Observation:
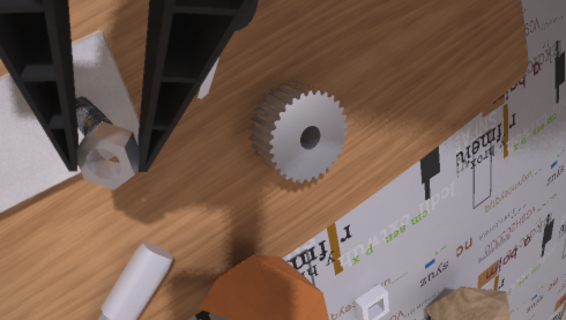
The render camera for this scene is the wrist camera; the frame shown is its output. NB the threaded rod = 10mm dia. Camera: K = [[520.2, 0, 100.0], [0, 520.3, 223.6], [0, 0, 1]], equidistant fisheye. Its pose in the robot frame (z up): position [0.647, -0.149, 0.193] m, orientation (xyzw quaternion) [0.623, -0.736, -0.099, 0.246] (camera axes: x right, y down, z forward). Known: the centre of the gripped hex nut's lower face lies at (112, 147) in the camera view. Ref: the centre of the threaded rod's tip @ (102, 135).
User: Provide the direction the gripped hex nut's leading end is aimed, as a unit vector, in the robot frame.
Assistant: [0.21, -0.56, -0.80]
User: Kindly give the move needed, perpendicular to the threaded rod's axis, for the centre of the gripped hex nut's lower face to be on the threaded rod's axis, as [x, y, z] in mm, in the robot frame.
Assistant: [-0.2, 0.0, 0.0]
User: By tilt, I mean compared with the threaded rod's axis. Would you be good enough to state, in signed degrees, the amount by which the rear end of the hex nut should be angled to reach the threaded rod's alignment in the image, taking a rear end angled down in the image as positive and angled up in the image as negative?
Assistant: -15°
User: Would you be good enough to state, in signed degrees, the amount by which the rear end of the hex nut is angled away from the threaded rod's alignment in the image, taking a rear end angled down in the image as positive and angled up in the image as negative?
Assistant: +15°
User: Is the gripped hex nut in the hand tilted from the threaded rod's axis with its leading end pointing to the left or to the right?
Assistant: right
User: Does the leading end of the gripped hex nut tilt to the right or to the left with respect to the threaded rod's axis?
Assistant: right
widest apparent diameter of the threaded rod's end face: 30 px
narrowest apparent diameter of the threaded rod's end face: 28 px
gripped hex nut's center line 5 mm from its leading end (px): (107, 157)
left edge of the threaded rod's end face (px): (87, 136)
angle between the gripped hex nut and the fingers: 66°
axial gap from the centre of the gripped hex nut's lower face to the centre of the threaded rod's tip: 12.9 mm
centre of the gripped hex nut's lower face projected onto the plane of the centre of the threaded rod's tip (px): (102, 134)
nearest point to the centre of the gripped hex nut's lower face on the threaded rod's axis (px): (113, 148)
